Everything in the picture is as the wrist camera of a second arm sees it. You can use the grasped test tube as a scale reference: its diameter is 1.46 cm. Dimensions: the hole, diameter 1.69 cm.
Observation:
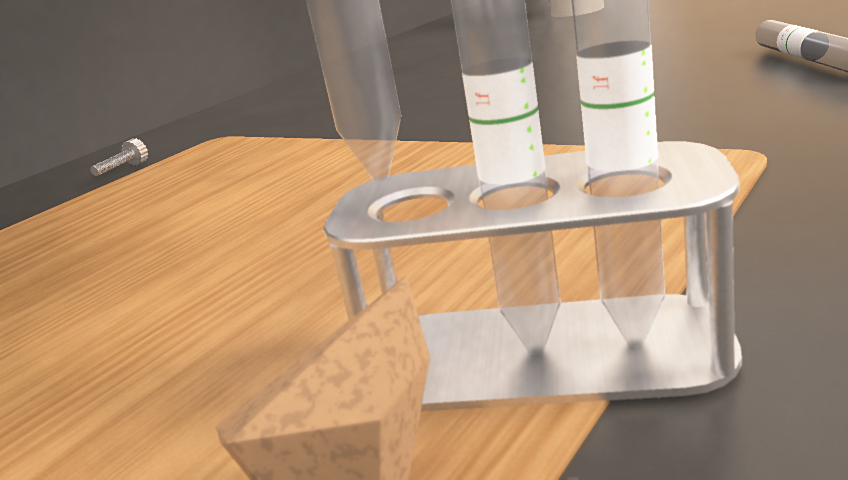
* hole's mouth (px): (411, 203)
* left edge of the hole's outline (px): (374, 211)
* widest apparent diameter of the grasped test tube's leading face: 16 px
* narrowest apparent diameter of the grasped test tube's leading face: 5 px
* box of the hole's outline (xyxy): [374, 189, 447, 218]
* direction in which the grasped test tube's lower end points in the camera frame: [0.18, 0.90, 0.40]
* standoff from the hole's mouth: 6.9 mm
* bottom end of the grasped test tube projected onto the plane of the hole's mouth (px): (386, 206)
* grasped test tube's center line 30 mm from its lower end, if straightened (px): (352, 44)
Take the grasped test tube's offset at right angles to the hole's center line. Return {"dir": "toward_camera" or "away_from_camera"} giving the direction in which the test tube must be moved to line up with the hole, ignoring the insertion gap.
{"dir": "toward_camera"}
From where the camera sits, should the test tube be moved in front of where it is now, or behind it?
in front
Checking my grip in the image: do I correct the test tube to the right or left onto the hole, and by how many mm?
Right, 5.6 mm
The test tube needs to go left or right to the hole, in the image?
Right
